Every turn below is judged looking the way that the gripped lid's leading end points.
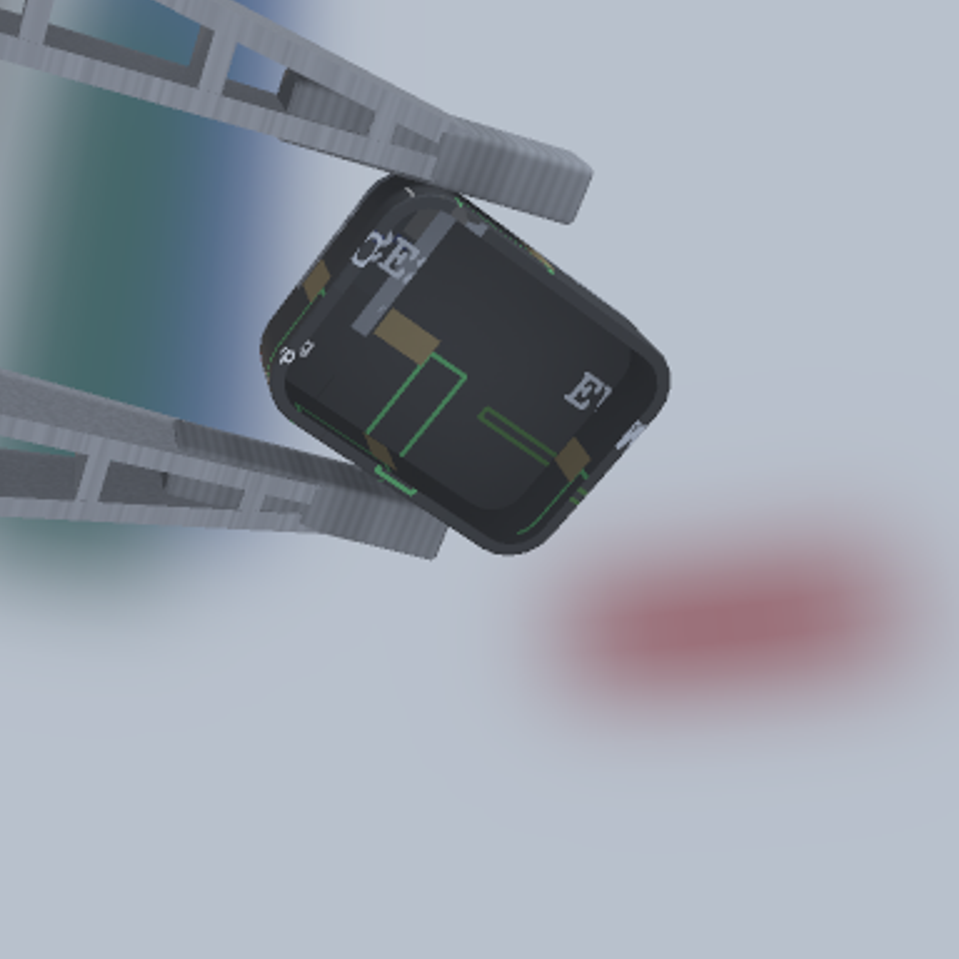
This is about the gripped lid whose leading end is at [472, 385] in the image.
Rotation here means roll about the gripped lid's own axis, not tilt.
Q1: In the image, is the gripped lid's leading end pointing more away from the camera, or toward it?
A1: toward
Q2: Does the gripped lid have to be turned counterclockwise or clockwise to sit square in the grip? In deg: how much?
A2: 19 degrees clockwise
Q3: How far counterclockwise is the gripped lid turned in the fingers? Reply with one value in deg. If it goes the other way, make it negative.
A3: 19
